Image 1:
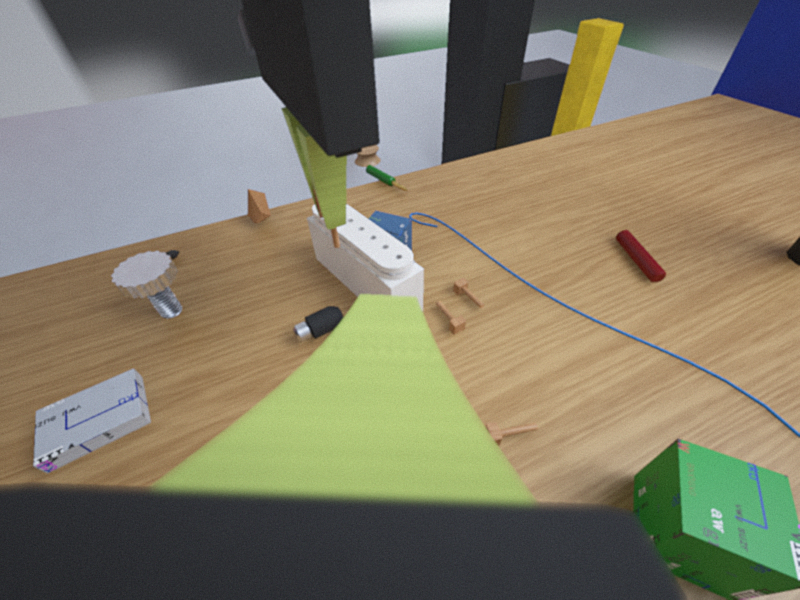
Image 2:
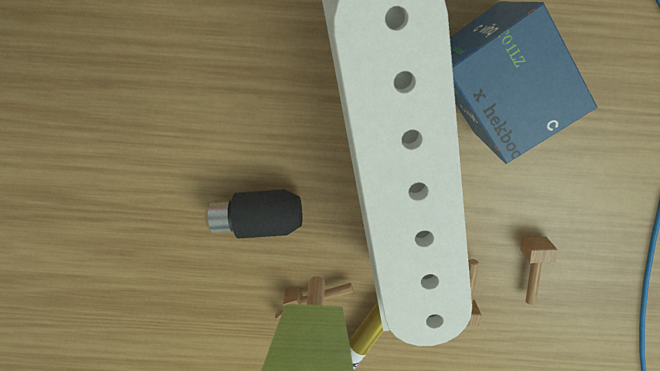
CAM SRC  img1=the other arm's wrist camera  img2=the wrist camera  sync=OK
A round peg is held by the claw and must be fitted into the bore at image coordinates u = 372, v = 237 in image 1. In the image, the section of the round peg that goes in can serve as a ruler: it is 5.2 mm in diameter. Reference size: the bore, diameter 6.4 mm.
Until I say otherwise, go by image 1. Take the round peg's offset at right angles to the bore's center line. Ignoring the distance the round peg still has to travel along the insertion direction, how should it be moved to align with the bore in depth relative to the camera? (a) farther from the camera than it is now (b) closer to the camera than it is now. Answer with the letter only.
a
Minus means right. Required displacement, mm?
-30.9 mm
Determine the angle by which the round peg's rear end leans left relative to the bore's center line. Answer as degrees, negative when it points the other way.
0
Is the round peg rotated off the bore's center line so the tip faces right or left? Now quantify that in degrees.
0°
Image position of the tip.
(337, 246)
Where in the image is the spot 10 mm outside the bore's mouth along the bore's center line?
(371, 228)
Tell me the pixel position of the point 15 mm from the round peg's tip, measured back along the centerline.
(334, 231)
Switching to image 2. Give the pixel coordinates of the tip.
(316, 281)
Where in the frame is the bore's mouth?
(424, 238)
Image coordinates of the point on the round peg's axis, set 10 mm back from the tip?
(315, 301)
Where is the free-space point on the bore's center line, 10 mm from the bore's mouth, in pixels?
(429, 254)
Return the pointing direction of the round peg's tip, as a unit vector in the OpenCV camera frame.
[0.02, -0.39, 0.92]
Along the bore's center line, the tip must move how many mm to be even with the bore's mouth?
11.2 mm
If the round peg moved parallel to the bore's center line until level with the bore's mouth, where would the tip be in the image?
(318, 262)
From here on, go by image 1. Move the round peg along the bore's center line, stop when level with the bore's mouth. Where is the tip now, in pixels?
(339, 257)
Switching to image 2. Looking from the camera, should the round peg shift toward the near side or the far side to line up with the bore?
Near side
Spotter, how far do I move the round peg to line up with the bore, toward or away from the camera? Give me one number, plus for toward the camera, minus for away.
+4.7 mm
